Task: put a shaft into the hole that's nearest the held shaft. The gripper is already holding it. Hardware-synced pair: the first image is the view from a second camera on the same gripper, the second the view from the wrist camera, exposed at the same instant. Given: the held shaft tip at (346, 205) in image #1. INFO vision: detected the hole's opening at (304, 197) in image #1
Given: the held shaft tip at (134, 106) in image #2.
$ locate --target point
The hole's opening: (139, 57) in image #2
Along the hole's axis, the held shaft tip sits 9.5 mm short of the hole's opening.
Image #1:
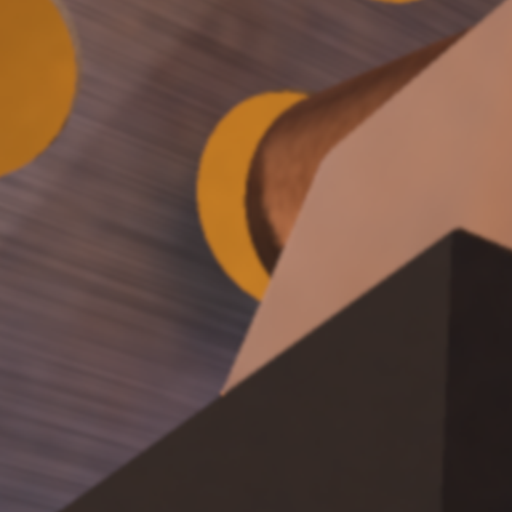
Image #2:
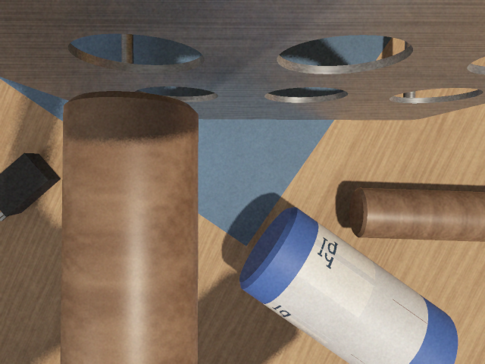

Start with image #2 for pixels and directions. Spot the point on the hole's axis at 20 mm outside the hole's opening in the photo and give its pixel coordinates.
(141, 165)

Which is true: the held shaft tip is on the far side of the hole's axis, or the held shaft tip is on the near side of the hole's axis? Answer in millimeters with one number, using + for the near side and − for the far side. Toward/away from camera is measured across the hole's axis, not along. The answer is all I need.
2.7

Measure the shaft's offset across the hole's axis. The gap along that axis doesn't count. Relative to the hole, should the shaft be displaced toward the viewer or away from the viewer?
Away from the viewer

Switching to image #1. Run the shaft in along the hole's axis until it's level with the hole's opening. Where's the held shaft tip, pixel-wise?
(299, 224)

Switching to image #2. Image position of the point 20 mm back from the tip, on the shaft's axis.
(133, 219)

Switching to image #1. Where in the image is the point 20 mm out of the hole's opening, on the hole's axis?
(407, 152)

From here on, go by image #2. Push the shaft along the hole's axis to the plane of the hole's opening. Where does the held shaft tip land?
(133, 52)

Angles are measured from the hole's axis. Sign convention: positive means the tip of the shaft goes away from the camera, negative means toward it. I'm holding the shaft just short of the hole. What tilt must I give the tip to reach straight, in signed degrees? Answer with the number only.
-4

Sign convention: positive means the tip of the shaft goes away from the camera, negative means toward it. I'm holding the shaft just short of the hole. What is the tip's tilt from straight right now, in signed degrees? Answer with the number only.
4

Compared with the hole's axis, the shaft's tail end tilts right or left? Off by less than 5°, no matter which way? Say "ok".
ok

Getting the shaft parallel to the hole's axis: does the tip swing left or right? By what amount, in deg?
1° left

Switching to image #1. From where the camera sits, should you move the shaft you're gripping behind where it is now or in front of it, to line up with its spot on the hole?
Behind

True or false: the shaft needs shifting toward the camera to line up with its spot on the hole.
False
